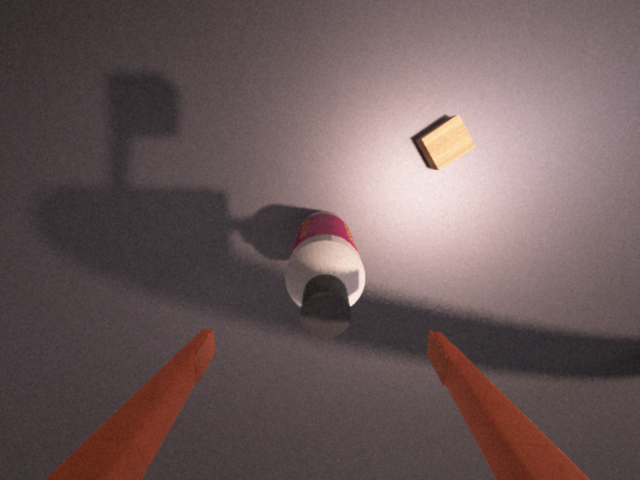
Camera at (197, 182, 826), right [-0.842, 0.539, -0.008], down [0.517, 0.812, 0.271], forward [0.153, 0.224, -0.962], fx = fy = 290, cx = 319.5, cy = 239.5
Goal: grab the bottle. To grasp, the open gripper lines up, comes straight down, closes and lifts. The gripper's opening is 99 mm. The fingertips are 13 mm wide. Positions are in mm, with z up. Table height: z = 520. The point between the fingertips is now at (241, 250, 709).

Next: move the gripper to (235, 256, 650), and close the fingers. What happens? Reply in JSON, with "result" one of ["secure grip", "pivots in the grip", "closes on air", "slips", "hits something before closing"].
{"result": "secure grip"}

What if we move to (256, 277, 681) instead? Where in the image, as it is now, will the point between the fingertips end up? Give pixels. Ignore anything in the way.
(324, 357)

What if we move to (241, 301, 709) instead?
(375, 415)

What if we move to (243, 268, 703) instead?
(337, 362)

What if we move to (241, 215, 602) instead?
(297, 226)

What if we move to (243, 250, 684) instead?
(318, 315)

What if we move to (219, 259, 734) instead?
(383, 372)

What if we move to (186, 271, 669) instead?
(420, 281)

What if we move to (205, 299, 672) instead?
(416, 335)
